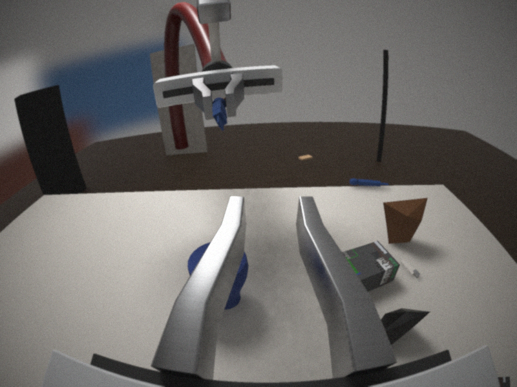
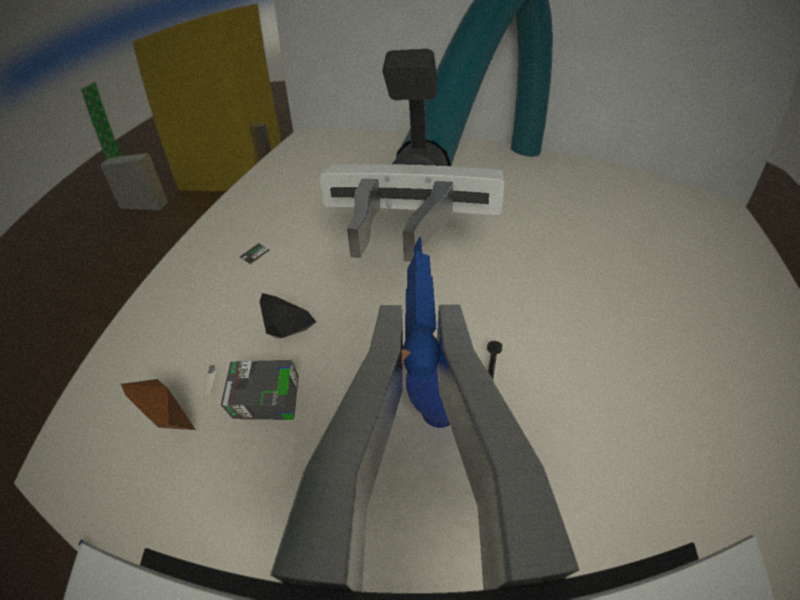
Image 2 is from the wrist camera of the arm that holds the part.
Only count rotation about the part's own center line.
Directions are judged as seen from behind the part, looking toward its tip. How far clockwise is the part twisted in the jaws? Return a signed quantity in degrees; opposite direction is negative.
+22
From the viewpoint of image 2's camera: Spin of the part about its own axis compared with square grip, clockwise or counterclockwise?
Clockwise
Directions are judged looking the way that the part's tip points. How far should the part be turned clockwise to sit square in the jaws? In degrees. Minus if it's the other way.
-22
